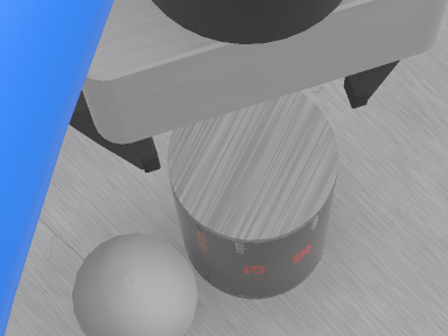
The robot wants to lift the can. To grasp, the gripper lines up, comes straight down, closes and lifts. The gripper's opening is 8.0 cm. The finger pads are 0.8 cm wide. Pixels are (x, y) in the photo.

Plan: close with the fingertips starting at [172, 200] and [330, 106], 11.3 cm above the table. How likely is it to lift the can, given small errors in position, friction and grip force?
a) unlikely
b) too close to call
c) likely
a
